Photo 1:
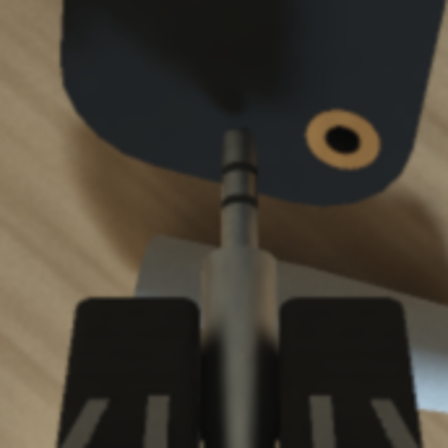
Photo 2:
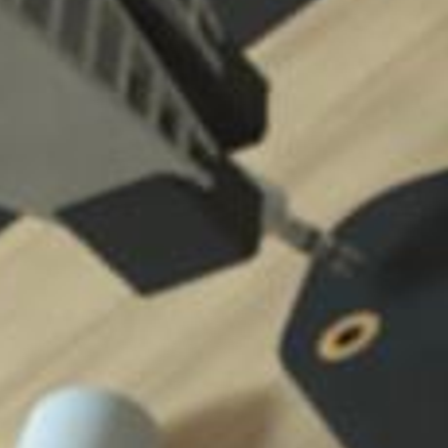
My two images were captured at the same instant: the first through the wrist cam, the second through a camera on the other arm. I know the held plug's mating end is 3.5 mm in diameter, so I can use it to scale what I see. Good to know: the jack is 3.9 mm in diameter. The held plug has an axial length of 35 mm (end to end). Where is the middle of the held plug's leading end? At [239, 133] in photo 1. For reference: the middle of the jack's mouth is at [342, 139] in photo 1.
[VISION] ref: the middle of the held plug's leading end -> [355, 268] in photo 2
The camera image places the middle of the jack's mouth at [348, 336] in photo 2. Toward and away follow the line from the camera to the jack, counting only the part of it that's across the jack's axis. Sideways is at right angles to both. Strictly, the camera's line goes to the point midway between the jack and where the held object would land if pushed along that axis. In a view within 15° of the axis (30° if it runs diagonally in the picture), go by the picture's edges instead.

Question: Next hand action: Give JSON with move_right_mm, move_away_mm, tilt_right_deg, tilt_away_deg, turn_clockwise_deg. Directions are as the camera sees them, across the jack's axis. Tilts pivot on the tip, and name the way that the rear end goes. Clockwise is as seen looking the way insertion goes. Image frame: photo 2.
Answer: {"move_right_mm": -5.2, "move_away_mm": -9.0, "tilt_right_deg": 20, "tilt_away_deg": 5, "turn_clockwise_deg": 0}
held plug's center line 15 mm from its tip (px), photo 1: [239, 274]
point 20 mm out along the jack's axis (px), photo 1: [305, 294]
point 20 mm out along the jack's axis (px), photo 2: [260, 213]
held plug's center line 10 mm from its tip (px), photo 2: [293, 230]
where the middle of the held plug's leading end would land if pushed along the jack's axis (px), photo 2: [365, 282]
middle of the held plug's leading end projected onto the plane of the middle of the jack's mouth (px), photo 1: [244, 118]
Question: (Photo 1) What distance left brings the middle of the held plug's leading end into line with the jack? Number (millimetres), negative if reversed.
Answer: -10.3
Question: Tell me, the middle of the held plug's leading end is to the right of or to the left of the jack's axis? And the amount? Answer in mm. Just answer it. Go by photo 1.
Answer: 10.3 mm left
